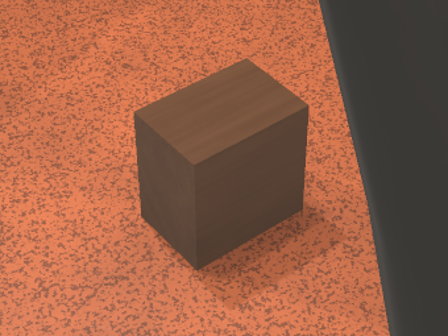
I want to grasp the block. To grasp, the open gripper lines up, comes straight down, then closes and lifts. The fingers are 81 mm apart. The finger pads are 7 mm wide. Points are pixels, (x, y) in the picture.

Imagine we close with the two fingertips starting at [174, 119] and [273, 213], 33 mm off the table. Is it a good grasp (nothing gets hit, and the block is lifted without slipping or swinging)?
Yes
